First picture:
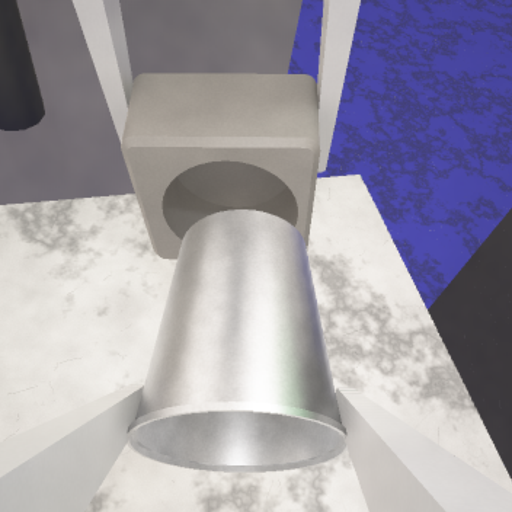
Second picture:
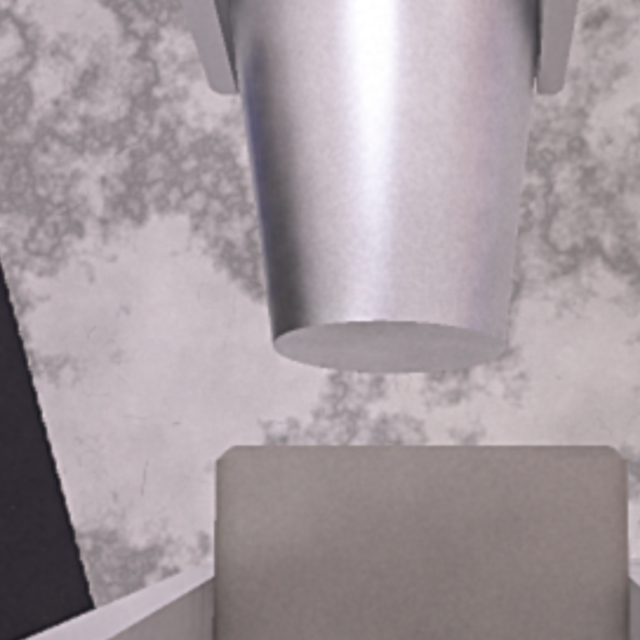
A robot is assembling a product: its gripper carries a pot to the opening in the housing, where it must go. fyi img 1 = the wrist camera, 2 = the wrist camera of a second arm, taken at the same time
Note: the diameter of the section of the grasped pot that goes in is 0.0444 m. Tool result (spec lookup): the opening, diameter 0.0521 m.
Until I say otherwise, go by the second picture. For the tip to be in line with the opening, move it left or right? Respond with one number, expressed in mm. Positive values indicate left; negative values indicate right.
-6.4
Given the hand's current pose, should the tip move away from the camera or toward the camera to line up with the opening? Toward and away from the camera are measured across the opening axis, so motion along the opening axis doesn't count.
away
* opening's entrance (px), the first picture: [230, 214]
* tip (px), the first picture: [244, 254]
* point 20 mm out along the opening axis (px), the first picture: [228, 256]
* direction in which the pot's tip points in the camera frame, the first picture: [0.01, -0.89, 0.45]
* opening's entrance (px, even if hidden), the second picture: [422, 463]
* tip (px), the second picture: [390, 350]
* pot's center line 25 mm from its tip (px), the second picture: [389, 224]
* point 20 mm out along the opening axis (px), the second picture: [422, 364]
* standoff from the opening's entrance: 21.8 mm
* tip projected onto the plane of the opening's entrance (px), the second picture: [389, 461]
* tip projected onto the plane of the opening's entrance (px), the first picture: [245, 207]
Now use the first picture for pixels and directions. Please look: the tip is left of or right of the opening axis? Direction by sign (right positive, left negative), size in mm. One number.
+5.7
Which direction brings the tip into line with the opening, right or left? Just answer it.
left
